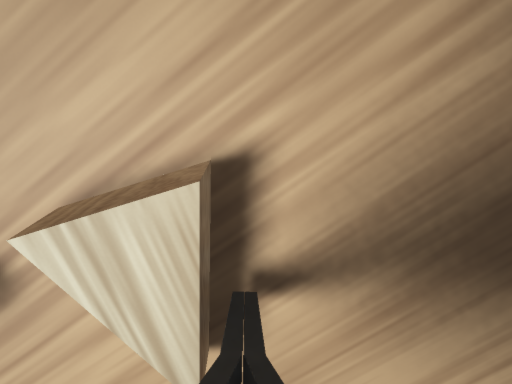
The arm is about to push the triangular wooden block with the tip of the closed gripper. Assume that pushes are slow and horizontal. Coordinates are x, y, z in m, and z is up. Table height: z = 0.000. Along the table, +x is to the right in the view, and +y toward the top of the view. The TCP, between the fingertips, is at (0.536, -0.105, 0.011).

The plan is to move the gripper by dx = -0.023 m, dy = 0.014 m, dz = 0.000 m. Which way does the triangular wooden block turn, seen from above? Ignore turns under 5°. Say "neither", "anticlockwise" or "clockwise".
neither
